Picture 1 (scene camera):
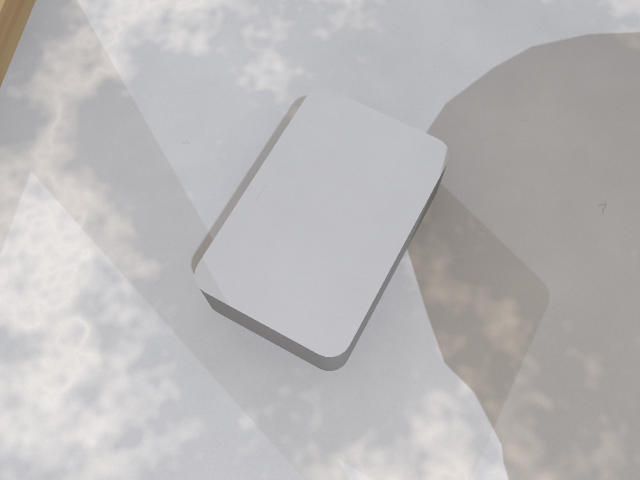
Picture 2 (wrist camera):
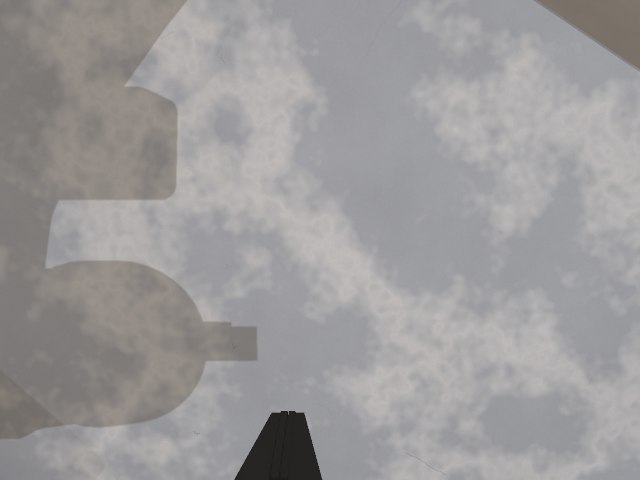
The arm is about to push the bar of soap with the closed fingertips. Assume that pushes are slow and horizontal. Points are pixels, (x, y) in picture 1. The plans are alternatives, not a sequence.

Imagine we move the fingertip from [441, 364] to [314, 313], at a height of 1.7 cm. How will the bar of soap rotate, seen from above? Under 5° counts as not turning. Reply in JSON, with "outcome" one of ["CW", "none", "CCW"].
{"outcome": "CW"}

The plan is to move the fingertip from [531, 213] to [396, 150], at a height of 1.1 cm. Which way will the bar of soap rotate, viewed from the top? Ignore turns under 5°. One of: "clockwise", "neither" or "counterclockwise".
counterclockwise

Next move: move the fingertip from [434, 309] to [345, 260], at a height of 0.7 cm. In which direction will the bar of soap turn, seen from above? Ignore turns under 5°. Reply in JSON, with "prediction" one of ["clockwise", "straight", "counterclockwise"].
{"prediction": "clockwise"}

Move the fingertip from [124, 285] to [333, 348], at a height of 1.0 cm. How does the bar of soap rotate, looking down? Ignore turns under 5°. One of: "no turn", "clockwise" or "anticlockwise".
anticlockwise

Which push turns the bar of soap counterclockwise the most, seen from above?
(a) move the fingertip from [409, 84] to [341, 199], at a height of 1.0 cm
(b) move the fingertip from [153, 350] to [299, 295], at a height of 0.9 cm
(b)

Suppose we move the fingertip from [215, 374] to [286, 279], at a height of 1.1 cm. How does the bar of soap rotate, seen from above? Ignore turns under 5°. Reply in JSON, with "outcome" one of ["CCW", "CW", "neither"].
{"outcome": "neither"}
